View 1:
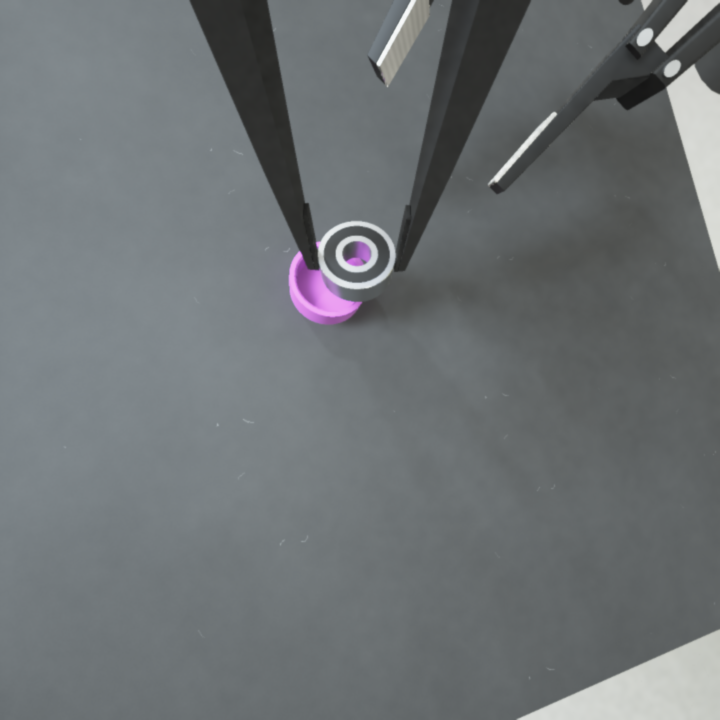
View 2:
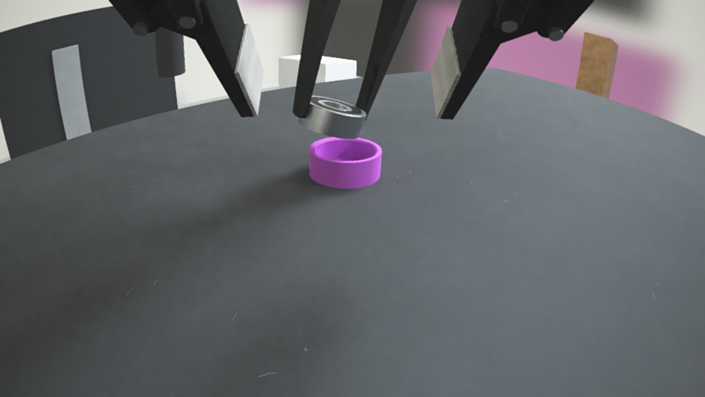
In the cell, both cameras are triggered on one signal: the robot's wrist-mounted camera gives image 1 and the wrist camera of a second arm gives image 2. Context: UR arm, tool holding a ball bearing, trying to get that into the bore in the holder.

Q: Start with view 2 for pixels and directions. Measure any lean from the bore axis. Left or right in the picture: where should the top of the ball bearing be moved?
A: Left
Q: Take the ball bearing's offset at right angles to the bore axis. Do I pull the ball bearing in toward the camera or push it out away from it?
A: Push it out away from the camera, 6.4 mm.
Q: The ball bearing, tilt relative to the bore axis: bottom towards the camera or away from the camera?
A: towards
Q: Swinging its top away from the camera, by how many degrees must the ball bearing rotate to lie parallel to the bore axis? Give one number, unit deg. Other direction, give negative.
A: -2.5
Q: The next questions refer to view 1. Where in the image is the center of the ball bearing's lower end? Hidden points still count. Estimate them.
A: (356, 269)
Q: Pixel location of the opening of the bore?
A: (330, 278)
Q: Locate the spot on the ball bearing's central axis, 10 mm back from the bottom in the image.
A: (356, 258)
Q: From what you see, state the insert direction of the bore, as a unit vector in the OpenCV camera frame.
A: [-0.23, 0.16, 0.96]
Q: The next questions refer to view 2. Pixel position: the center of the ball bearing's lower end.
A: (329, 127)
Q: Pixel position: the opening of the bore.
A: (345, 148)
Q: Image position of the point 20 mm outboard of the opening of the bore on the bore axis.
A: (346, 118)
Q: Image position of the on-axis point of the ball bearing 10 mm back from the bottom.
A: (333, 111)
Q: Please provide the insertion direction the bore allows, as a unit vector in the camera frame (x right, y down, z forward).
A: [-0.04, 0.88, 0.48]
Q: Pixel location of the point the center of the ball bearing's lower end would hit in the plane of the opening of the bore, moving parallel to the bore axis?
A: (328, 151)
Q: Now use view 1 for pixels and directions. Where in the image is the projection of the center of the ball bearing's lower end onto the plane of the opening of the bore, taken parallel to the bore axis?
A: (350, 282)
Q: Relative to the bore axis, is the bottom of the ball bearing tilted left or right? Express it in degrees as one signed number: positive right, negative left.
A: 13.8
